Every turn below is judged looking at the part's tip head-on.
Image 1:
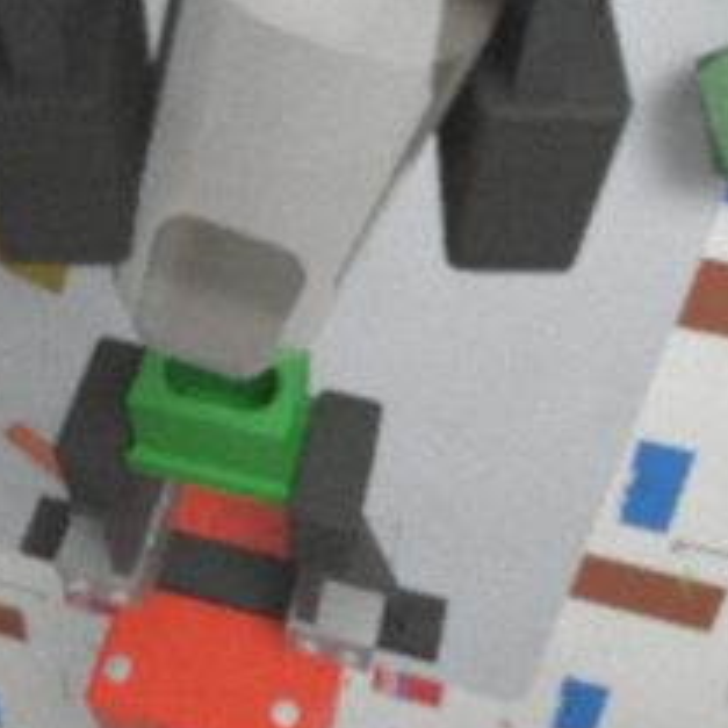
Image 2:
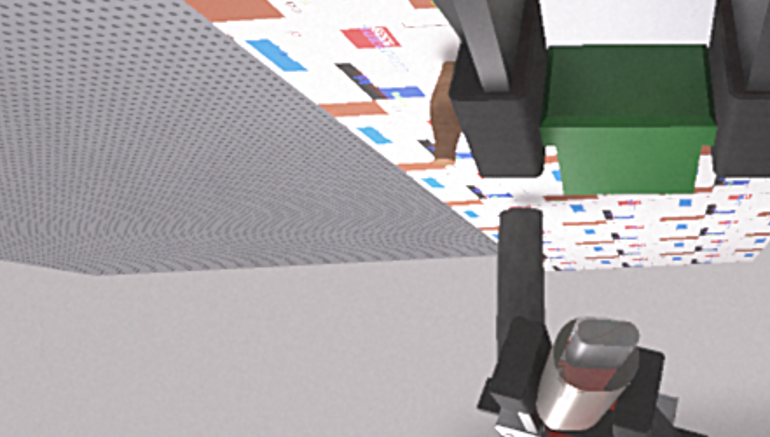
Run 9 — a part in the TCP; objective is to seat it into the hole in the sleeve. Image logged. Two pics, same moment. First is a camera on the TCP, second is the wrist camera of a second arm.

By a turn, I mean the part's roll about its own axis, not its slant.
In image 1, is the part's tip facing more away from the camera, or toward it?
Away

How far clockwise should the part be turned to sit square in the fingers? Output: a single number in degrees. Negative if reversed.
15
